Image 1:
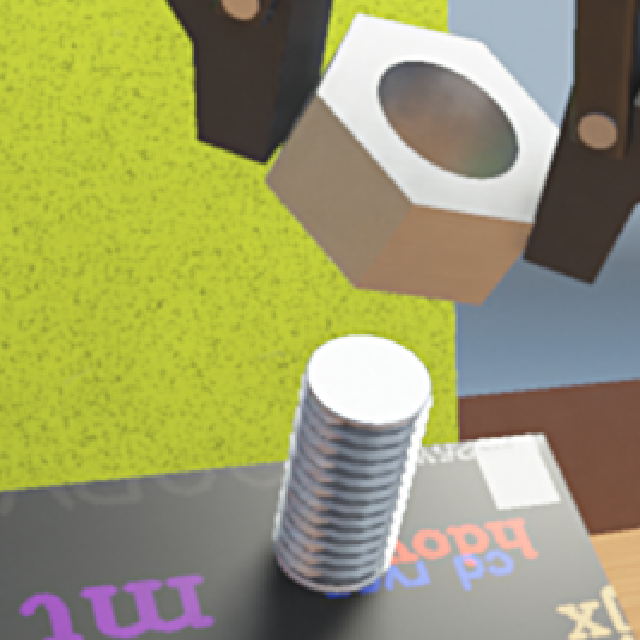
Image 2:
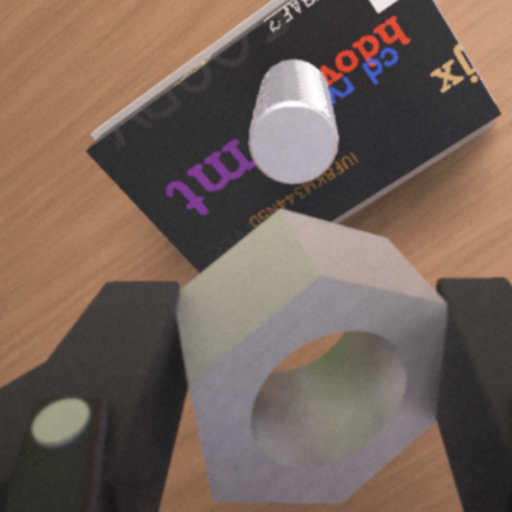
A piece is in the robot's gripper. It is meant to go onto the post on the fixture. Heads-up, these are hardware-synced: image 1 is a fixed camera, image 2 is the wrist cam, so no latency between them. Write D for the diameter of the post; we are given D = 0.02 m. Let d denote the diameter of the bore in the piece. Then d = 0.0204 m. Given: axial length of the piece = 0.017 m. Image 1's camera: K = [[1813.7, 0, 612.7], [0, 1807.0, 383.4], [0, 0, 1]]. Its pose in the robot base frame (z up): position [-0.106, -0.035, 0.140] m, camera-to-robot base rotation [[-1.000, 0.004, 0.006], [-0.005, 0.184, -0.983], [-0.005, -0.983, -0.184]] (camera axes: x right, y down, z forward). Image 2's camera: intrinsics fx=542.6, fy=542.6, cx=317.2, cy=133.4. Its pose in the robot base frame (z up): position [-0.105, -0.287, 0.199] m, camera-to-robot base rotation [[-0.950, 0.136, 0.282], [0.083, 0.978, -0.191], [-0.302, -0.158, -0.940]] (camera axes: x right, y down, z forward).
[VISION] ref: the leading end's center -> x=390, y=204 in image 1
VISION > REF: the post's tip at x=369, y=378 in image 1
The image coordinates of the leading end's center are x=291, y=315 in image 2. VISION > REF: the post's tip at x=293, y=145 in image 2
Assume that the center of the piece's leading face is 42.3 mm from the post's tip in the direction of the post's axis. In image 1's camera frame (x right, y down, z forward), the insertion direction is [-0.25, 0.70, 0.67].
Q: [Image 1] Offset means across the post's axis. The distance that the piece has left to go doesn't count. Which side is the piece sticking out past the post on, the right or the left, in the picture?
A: left
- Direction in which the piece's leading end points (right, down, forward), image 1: [-0.52, 0.58, 0.63]
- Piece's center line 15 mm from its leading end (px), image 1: x=442, y=129
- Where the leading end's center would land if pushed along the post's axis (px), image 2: x=293, y=189

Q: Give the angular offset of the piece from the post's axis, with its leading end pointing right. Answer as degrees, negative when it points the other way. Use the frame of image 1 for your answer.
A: -17.0

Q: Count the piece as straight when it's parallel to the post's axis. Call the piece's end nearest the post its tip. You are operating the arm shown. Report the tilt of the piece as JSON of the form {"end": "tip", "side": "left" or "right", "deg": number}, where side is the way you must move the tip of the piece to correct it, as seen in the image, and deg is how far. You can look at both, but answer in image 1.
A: {"end": "tip", "side": "right", "deg": 17.0}

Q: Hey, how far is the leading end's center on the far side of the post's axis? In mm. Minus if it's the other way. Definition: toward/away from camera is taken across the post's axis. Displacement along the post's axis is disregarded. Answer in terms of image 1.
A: -10.5

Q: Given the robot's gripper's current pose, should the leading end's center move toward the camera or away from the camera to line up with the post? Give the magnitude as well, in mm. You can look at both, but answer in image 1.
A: Away, 10.5 mm

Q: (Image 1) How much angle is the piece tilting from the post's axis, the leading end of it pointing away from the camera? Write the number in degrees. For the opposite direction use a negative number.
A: 2.7

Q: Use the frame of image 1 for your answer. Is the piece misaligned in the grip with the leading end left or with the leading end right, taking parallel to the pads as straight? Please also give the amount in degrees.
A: Left, 17.2°
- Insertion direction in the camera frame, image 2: [-0.04, -0.35, 0.94]
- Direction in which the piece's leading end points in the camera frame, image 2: [-0.33, -0.32, 0.89]
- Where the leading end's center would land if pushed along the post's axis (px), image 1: x=343, y=422
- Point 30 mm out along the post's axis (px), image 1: x=402, y=229
